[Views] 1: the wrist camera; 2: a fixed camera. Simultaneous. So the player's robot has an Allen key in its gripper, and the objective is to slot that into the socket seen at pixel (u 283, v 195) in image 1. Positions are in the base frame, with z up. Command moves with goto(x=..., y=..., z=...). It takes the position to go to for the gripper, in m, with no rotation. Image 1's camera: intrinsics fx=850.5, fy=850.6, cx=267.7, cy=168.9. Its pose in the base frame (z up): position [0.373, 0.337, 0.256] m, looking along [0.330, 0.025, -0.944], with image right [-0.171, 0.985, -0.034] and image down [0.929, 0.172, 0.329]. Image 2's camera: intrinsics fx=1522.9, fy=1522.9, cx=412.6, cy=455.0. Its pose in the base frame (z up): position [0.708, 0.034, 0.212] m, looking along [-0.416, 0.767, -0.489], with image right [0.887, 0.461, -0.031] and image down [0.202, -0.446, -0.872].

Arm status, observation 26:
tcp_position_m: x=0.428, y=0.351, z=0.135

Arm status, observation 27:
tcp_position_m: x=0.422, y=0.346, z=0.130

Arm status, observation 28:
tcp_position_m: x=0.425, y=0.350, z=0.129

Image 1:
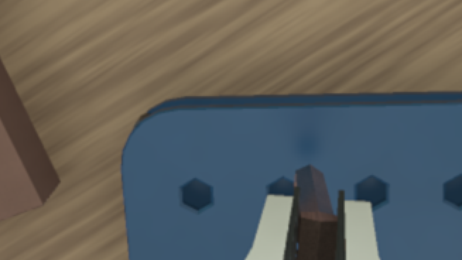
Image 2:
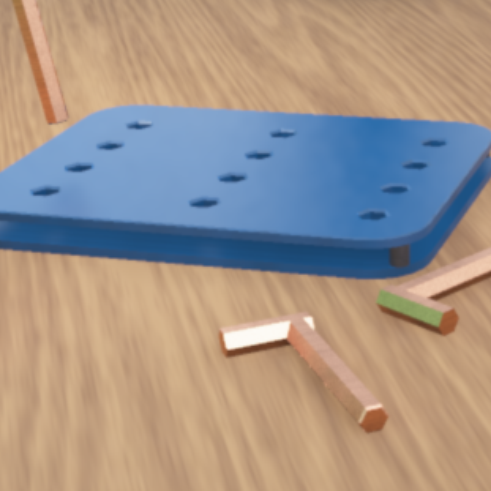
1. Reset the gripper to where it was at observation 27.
goto(x=0.422, y=0.346, z=0.130)
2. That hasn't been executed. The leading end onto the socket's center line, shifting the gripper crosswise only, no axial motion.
goto(x=0.433, y=0.346, z=0.129)
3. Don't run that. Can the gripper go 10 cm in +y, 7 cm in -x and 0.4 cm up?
goto(x=0.355, y=0.450, z=0.133)
